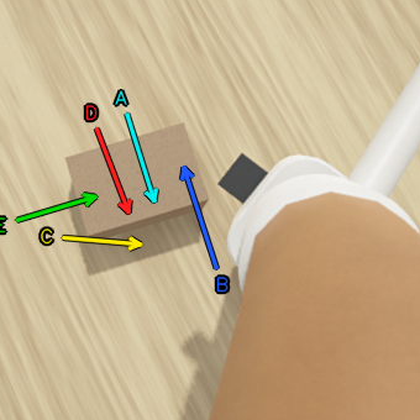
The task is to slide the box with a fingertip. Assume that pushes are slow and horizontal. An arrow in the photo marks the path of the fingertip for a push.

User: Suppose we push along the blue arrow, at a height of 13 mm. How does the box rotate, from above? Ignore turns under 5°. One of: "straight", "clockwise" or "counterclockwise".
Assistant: counterclockwise
